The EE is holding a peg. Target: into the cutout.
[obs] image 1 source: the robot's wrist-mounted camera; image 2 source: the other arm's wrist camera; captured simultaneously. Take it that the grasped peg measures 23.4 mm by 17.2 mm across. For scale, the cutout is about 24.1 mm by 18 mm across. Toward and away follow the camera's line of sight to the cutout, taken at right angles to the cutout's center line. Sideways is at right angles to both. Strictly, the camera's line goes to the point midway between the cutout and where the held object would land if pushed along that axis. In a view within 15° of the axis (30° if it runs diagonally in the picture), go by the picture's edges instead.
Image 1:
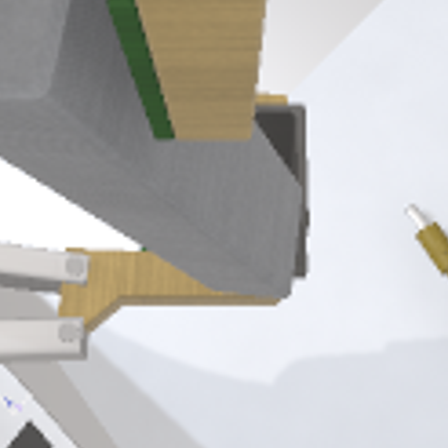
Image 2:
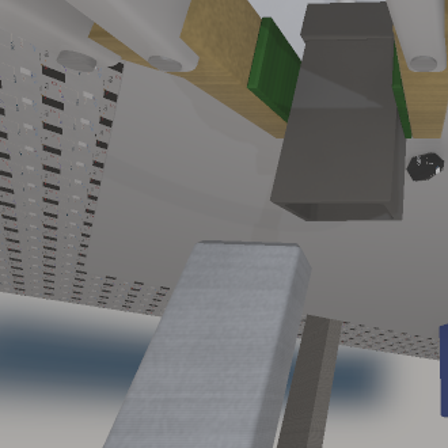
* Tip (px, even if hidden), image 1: [257, 238]
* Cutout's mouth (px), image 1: [258, 162]
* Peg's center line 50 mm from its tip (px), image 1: [185, 169]
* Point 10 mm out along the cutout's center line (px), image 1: [257, 149]
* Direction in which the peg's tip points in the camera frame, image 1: [0.26, 0.39, 0.88]
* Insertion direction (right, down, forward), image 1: [0.04, 0.39, 0.92]
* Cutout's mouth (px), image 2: [342, 212]
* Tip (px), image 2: [259, 253]
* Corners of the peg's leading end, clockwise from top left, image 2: [201, 239], [297, 243], [308, 264], [225, 261]
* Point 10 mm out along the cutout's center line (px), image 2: [337, 253]
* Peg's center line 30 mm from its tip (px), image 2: [207, 413]
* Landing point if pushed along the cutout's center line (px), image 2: [268, 212]
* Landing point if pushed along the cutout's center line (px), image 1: [258, 248]
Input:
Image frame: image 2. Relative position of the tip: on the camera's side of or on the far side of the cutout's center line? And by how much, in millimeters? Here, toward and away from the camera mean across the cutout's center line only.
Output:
Far side, 7.3 mm
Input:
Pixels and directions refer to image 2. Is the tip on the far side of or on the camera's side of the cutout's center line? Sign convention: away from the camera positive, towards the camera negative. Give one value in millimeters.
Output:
7.3
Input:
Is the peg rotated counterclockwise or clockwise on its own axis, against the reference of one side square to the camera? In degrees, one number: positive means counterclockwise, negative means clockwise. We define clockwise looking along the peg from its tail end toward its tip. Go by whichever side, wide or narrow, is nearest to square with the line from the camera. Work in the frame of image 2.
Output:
21
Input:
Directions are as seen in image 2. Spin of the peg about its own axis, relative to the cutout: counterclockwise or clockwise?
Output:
Clockwise
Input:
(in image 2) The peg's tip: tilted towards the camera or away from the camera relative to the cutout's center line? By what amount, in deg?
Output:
Away, 12 degrees
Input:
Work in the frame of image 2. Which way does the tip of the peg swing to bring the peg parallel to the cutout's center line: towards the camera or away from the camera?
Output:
Towards
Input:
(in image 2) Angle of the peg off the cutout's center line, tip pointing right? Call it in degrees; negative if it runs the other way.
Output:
4
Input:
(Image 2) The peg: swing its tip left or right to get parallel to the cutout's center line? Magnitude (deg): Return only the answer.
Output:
Left, 4 degrees
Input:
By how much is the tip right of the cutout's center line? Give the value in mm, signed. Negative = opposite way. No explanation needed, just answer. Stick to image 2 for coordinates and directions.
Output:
-18.0
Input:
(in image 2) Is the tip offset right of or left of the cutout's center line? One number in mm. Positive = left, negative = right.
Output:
18.0
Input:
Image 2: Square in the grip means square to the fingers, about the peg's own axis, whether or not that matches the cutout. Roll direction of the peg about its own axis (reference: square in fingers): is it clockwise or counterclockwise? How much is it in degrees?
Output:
Clockwise, 8 degrees
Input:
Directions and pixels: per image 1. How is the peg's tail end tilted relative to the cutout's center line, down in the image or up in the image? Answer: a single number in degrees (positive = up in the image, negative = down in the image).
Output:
1
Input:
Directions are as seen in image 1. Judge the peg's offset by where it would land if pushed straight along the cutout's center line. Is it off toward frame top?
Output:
No
